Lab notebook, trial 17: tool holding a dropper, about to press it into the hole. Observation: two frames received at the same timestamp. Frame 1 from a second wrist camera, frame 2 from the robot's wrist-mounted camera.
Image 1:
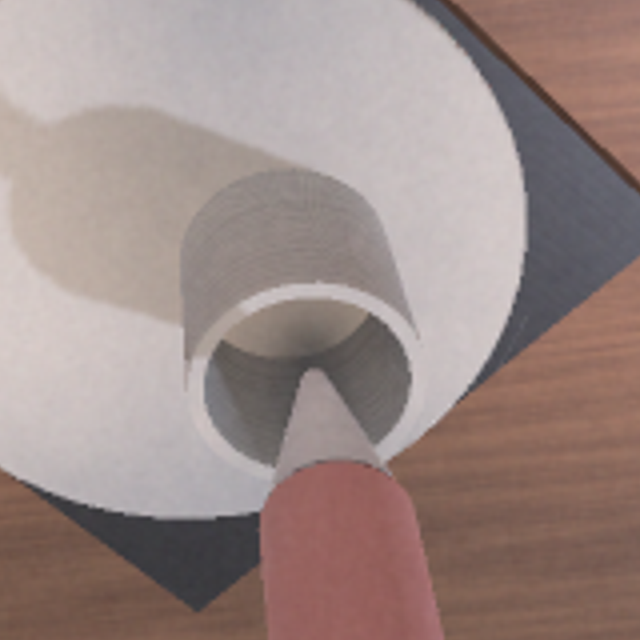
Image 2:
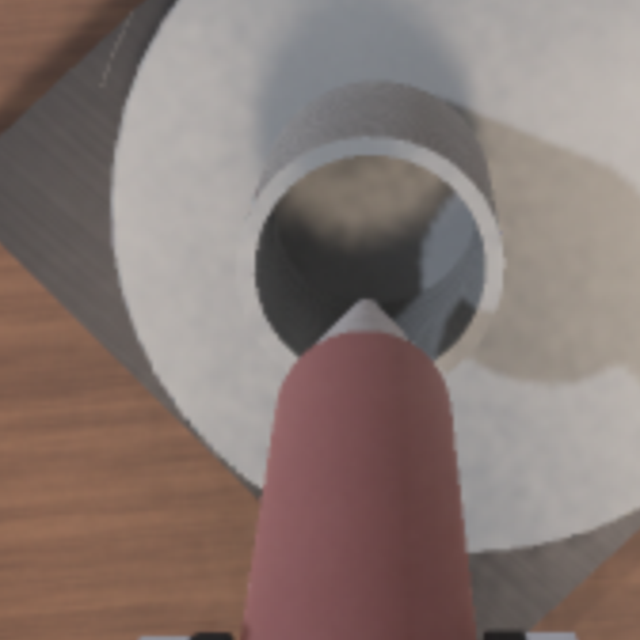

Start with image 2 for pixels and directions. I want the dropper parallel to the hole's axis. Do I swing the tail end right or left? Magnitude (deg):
left, 1°
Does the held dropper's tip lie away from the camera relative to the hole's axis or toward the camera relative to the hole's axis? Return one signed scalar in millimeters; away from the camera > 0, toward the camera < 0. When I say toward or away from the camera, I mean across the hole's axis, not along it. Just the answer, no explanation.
+2.8
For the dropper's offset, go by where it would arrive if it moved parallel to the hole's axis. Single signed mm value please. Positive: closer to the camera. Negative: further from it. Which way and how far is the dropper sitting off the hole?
-2.8
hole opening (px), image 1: (307, 386)
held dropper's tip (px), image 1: (314, 379)
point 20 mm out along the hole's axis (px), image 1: (334, 531)
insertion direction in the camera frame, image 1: [-0.02, -0.40, 0.91]
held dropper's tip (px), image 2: (365, 312)
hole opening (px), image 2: (370, 268)
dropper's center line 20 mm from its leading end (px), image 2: (363, 416)
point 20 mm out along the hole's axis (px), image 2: (362, 359)
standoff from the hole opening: 2.9 mm
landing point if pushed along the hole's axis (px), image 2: (366, 300)
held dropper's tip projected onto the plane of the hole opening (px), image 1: (310, 361)
